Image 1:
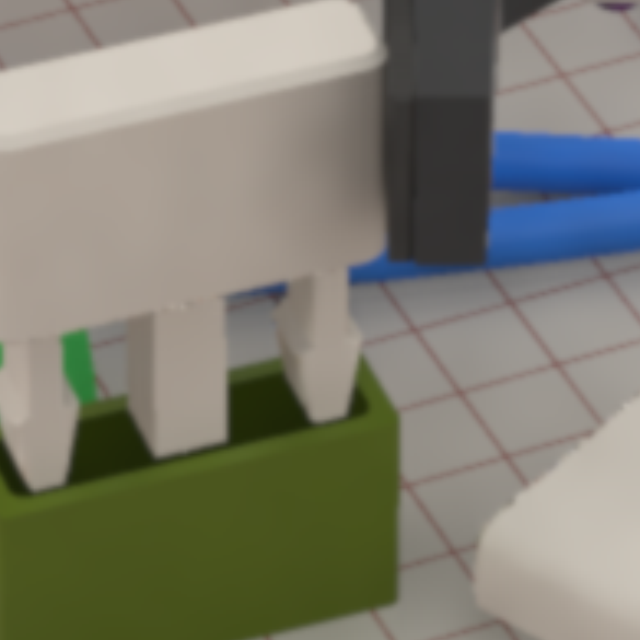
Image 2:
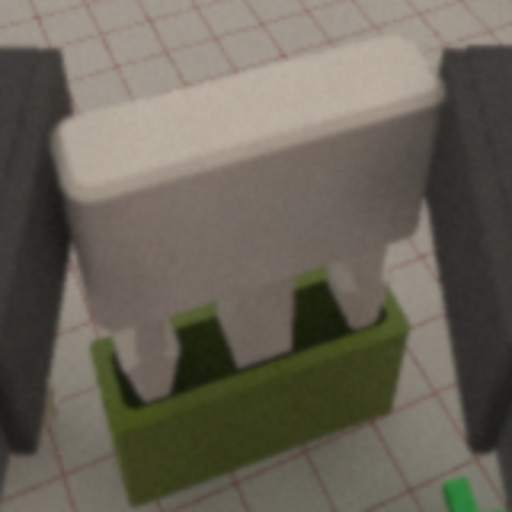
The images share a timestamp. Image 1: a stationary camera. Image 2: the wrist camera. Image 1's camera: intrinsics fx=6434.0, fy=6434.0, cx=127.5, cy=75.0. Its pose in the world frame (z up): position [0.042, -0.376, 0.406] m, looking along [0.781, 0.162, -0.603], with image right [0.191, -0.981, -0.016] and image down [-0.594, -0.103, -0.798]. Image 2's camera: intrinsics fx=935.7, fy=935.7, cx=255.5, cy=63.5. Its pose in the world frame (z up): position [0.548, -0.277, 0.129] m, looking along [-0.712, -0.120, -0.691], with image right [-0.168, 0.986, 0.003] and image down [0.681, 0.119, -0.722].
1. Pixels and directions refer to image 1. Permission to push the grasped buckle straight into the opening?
Yes. It's lined up and straight, so push it straight in.

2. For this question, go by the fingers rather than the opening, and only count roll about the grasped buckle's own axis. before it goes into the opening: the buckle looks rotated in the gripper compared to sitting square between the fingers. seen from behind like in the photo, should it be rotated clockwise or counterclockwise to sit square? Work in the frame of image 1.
clockwise

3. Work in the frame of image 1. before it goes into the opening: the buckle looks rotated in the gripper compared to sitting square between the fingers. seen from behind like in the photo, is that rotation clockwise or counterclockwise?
counterclockwise
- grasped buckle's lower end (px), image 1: (176, 427)
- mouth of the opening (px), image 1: (179, 428)
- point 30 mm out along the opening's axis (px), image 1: (175, 171)
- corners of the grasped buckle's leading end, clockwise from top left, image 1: (4, 439), (318, 364), (348, 415), (31, 491)
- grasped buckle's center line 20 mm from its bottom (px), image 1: (174, 258)
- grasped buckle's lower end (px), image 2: (253, 334)
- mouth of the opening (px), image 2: (251, 335)
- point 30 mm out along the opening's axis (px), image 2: (251, 186)
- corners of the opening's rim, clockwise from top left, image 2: (107, 351), (362, 267), (391, 320), (125, 413)
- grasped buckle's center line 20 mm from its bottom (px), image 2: (253, 240)
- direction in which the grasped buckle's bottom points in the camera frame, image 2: [0.00, 0.73, 0.69]
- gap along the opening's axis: 0.2 mm
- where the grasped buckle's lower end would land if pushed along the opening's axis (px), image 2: (253, 335)
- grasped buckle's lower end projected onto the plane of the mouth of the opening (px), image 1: (176, 428)
